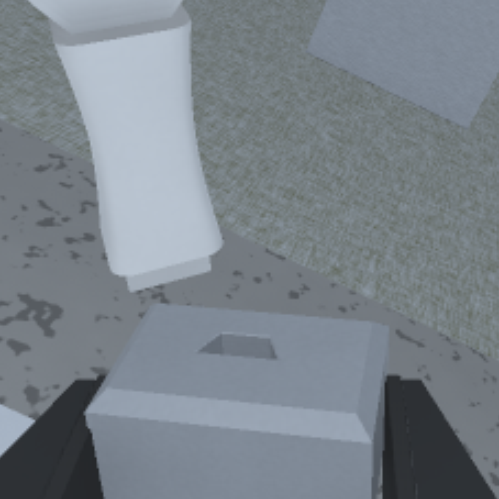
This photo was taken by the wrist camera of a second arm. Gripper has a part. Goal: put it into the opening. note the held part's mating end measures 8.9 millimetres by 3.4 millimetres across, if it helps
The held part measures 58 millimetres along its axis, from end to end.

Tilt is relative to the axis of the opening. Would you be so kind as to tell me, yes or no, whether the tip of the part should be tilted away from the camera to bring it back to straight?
No

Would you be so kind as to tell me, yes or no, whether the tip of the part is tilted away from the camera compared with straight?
Yes

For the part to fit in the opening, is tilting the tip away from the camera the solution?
No

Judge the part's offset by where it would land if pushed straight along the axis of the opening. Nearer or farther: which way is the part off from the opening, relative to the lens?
Farther

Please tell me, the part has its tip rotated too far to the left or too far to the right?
Too far to the right.

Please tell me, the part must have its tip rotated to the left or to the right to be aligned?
To the left.

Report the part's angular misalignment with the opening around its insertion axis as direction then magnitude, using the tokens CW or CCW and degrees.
CCW 30.2

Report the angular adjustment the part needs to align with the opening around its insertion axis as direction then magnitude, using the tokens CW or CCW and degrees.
CW 30.2

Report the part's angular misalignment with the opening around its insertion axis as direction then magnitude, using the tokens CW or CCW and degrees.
CCW 30.2

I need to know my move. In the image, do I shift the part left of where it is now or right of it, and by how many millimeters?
Right of it, 7.1 mm

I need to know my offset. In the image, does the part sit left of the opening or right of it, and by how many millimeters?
Left of it, 7.1 mm
